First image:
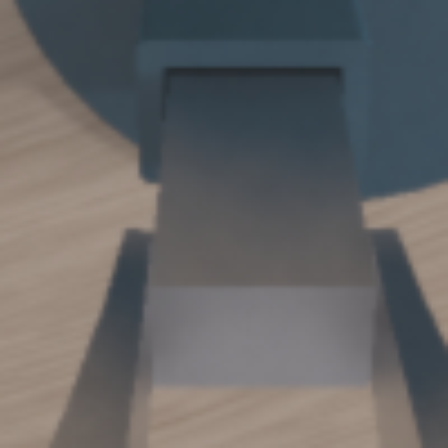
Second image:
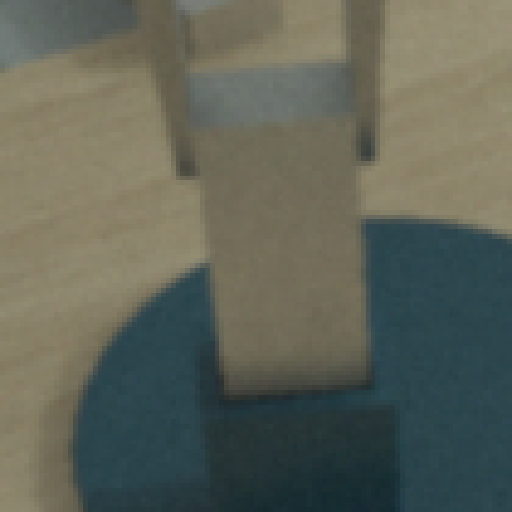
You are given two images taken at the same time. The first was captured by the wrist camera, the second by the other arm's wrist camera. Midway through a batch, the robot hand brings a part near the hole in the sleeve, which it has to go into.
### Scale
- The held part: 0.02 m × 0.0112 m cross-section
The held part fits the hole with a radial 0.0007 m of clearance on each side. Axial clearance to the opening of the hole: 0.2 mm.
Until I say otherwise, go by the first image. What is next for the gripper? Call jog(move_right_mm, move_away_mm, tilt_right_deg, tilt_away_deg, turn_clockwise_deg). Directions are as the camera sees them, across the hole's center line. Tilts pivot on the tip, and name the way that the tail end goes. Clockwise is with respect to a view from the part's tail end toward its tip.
jog(0.0, -0.1, 0, 0, 0)
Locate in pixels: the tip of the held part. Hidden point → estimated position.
(253, 115)
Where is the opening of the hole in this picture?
(252, 114)
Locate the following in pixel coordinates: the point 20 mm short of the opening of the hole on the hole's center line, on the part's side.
(256, 193)
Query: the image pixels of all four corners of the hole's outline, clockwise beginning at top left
(163, 66), (343, 66), (339, 159), (165, 160)
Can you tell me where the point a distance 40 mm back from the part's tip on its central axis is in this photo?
(260, 296)
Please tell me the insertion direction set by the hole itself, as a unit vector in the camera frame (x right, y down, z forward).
[0.00, -0.30, 0.95]
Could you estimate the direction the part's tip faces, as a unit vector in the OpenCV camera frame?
[0.00, -0.30, 0.95]
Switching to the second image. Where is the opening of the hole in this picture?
(295, 364)
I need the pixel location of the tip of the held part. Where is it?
(295, 364)
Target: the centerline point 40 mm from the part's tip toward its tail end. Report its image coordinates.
(274, 140)
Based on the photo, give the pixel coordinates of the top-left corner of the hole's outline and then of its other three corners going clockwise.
(217, 340), (366, 326), (375, 388), (221, 403)
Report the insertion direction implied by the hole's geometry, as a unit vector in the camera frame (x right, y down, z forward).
[0.02, 0.68, 0.74]
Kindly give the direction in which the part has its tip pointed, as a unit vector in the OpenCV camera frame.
[0.02, 0.68, 0.74]
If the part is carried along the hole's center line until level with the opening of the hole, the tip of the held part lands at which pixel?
(295, 364)
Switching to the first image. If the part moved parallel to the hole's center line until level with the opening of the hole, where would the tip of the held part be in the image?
(253, 115)
